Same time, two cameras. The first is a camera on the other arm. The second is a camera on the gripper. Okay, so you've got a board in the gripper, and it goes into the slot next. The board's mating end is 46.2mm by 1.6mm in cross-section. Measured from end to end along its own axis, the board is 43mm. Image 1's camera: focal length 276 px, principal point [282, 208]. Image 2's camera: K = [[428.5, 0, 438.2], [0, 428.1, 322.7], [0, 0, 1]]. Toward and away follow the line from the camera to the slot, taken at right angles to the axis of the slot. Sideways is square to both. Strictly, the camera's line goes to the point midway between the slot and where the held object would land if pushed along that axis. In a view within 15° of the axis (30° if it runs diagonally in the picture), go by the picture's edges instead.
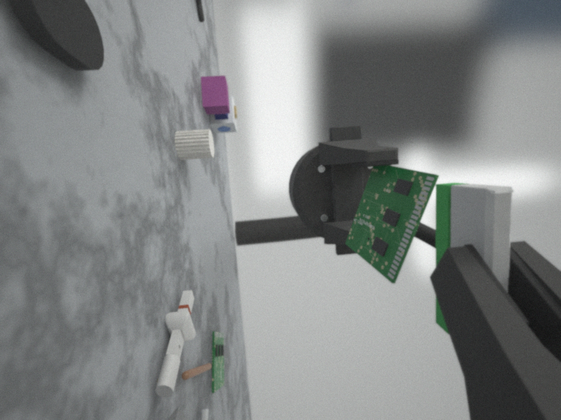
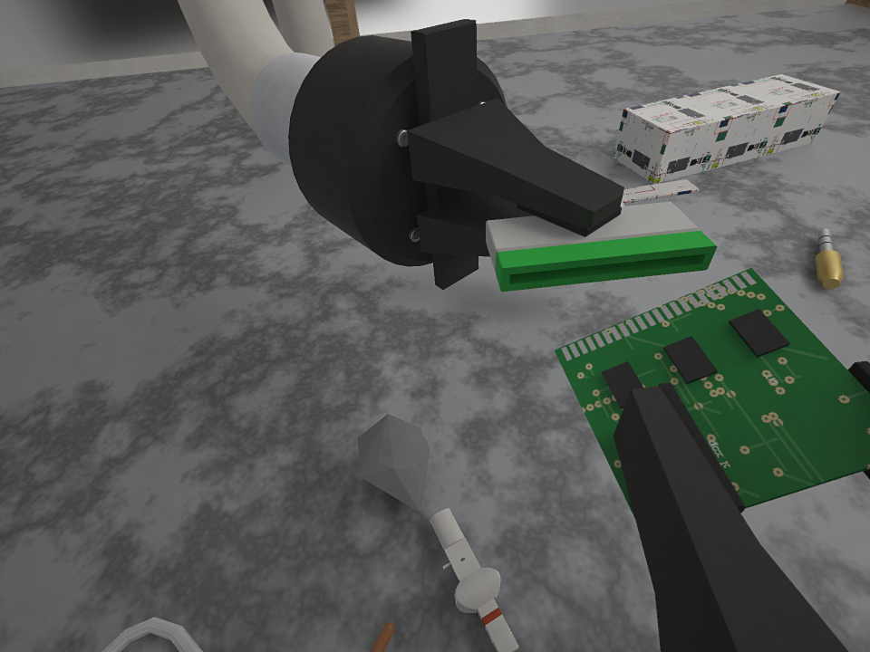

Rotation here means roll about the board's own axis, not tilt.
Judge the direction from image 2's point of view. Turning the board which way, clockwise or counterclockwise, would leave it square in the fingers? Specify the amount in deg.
Clockwise, 20°

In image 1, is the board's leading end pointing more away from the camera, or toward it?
Toward

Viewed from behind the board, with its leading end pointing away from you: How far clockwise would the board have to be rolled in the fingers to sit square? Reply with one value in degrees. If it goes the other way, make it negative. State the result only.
+20

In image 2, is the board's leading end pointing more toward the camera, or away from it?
Away
